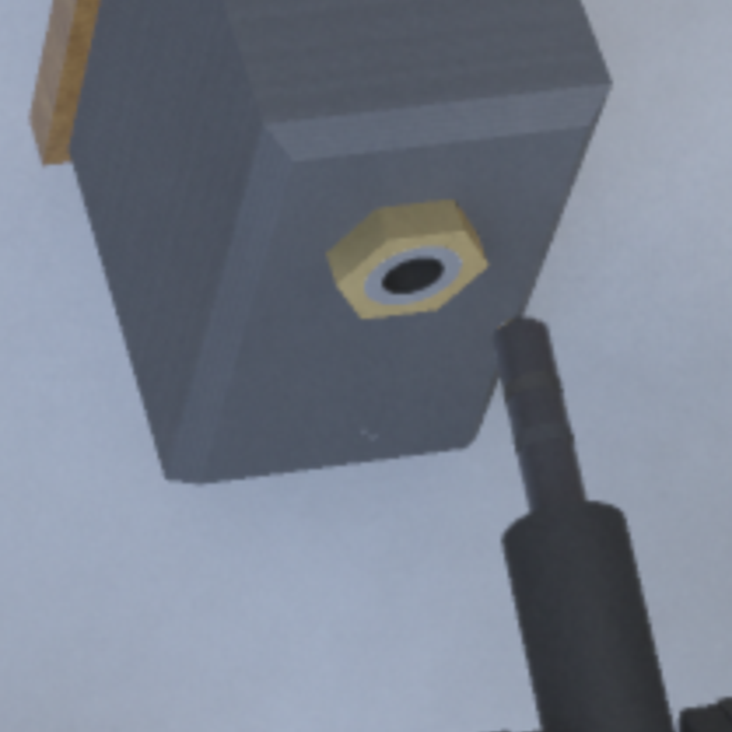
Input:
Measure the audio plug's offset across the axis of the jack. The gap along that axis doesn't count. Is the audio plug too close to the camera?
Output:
Yes.

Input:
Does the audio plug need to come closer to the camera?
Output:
No.

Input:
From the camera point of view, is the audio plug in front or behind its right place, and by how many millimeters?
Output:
In front, 9.2 mm

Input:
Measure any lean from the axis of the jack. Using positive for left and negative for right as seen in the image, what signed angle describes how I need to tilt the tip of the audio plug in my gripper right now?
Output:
6°

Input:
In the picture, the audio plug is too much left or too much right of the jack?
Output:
Too much right
